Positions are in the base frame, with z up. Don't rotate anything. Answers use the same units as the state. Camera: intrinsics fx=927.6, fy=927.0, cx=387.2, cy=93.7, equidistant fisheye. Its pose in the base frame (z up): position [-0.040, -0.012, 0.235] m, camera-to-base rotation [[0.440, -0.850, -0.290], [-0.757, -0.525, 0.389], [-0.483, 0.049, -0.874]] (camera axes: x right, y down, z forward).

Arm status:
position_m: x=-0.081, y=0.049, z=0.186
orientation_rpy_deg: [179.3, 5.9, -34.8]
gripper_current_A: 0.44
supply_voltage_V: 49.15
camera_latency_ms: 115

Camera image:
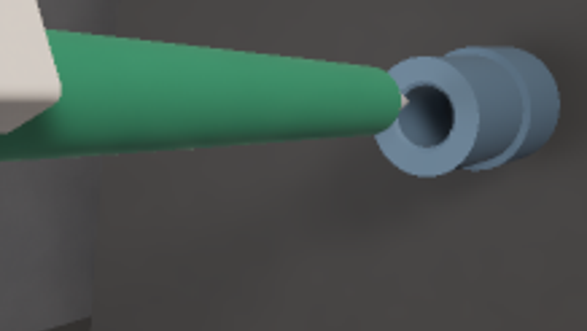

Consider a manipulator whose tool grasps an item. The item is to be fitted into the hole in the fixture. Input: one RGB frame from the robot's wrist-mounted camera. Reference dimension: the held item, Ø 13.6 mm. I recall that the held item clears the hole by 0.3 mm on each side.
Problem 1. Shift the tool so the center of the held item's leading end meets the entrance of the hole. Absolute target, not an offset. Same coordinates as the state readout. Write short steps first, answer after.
Now at x=-0.081, y=0.049, z=0.186
Move by x=-0.002, y=-0.004, z=-0.005
x: -0.081 - 0.002 = -0.083
y: 0.049 - 0.004 = 0.045
z: 0.186 - 0.005 = 0.181
=> x=-0.083, y=0.045, z=0.181
